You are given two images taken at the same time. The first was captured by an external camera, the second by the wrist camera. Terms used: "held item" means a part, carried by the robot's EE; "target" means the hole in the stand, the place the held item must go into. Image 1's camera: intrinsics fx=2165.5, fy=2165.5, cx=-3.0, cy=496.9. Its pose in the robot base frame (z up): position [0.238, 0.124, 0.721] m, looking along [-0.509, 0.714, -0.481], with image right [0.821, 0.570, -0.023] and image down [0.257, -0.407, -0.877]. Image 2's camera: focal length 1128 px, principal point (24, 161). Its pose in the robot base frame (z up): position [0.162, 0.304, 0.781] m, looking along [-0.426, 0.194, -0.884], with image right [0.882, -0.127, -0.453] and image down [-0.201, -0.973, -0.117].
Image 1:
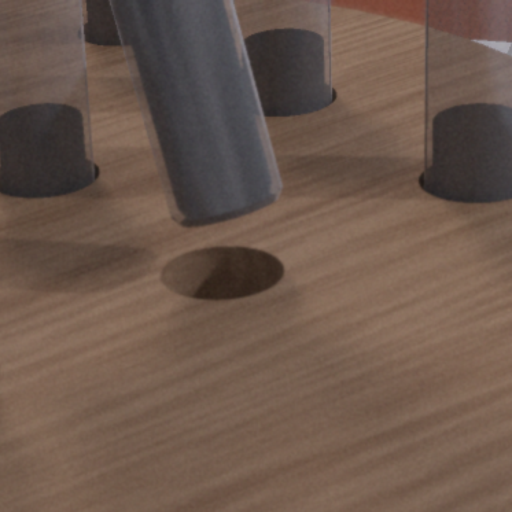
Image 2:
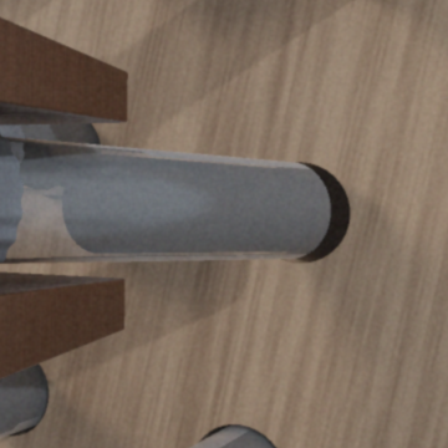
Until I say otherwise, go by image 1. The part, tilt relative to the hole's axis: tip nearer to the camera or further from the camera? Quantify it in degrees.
nearer, 13 deg
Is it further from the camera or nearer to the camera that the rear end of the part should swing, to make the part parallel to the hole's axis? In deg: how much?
nearer, 13 deg
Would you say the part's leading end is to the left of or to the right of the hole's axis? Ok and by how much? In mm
right, 1.1 mm
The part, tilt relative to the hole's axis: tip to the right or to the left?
right
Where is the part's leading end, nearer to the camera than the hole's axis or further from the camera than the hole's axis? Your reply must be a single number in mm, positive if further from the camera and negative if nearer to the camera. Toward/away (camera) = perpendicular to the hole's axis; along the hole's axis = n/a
-0.5
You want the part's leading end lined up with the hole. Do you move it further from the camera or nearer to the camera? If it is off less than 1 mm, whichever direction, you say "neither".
neither
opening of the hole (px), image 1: (222, 272)
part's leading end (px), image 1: (228, 210)
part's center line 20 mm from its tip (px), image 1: (180, 33)
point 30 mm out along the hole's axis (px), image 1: (210, 14)
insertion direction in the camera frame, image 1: [0.09, 0.85, 0.52]
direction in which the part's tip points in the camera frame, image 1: [0.29, 0.91, 0.28]
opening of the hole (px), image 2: (298, 212)
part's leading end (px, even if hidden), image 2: (292, 210)
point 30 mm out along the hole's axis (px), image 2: (230, 213)
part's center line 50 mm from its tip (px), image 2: (13, 200)
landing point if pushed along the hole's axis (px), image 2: (306, 210)
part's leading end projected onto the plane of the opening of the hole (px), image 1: (231, 273)
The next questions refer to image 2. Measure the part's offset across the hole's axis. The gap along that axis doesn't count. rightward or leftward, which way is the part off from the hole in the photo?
rightward
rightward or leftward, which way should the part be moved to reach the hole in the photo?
leftward
